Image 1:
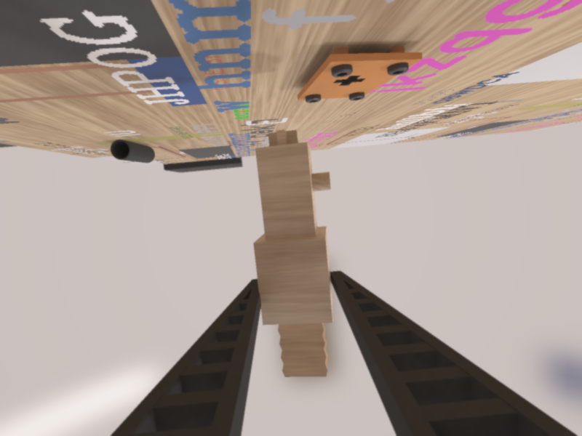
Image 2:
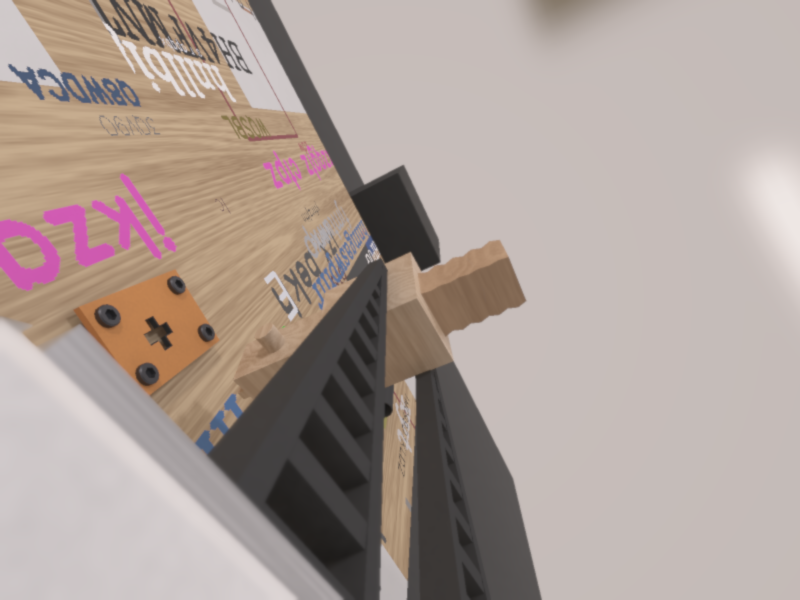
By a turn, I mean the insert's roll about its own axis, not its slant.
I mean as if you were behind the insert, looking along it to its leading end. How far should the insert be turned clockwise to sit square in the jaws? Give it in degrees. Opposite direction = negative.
8

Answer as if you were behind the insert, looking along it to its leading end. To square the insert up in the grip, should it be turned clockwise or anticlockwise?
Clockwise
